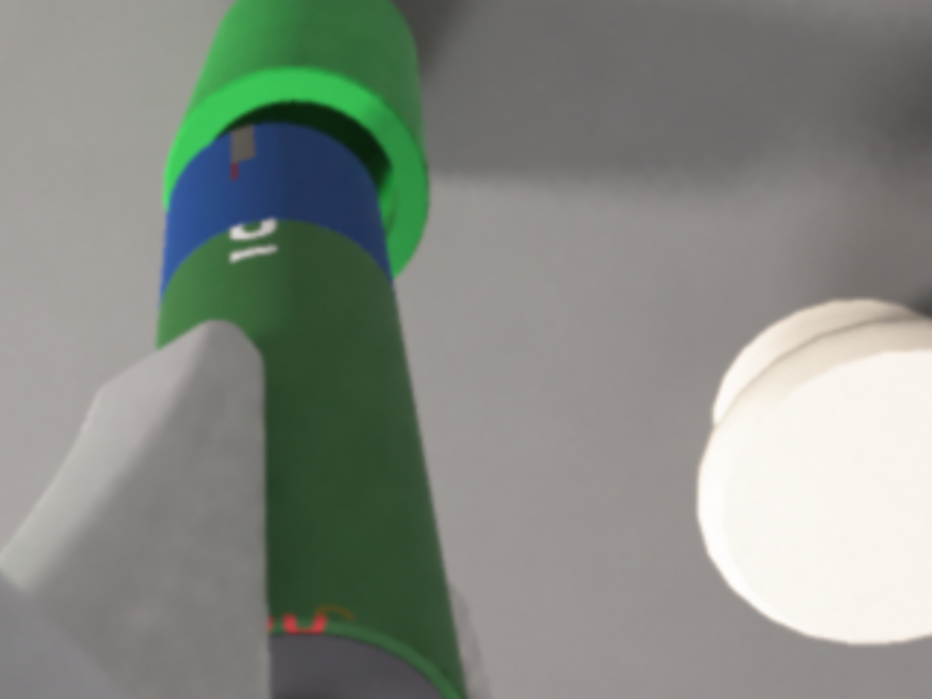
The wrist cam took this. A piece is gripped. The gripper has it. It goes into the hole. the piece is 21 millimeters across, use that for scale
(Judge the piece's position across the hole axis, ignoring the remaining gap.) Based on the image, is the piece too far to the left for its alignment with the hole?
Yes

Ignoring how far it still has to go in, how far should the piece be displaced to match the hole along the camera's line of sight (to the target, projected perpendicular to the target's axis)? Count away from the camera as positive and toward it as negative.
+1.9 mm

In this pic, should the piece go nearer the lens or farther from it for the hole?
Farther

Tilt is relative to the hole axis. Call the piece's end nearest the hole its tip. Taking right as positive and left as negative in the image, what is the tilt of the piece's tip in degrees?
-5°

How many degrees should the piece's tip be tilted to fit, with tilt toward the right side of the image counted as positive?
5°

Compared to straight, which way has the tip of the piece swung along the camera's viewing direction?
Toward the camera
